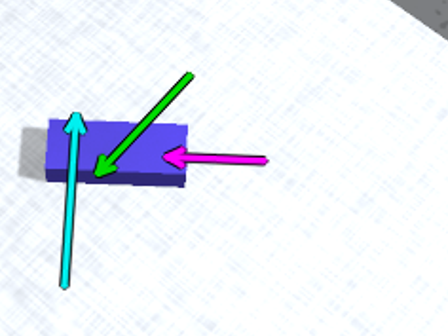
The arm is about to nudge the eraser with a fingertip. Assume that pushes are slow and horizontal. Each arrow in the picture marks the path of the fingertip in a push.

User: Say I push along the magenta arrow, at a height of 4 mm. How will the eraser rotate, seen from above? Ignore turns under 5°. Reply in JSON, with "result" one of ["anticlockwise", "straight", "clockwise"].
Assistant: {"result": "straight"}
